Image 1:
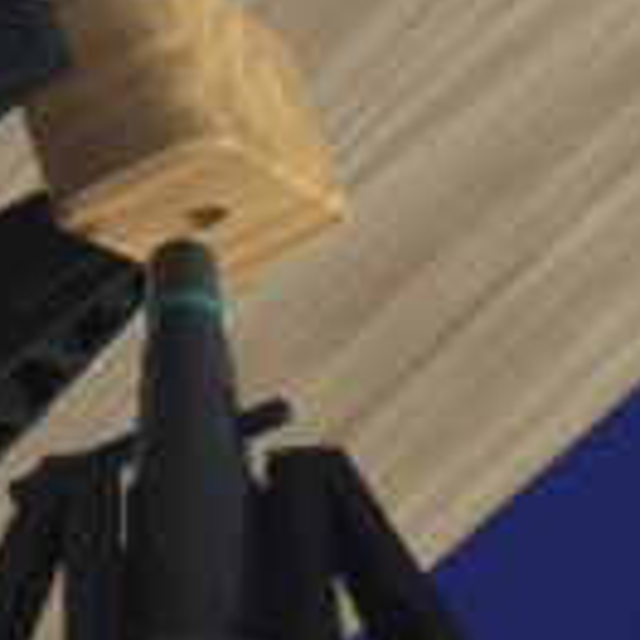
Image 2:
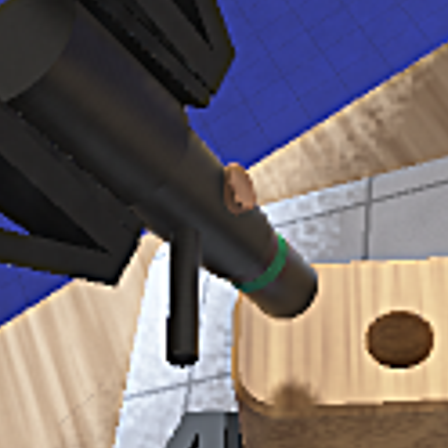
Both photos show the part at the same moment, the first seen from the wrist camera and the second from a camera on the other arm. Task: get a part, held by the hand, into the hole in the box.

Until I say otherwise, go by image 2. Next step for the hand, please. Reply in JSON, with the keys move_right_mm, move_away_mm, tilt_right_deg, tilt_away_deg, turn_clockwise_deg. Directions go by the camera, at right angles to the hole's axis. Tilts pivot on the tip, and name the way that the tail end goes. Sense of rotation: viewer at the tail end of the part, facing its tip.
{"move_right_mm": 8.2, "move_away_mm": -1.4, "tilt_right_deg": 28, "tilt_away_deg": 3, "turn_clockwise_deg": 0}
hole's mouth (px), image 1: (192, 224)
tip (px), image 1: (181, 261)
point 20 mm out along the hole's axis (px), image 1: (279, 473)
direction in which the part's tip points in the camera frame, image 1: [-0.04, -0.65, 0.76]
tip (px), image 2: (292, 293)
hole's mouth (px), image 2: (399, 339)
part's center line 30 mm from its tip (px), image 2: (52, 76)
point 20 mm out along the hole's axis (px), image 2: (394, 174)
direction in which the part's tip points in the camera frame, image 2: [0.48, 0.55, 0.69]
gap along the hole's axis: 5.3 mm
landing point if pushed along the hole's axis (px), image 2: (297, 333)
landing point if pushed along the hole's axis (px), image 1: (158, 194)
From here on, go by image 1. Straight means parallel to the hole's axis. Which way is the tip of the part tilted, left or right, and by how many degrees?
Right, 12 degrees
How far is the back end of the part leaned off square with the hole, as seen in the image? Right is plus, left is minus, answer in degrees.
-12°
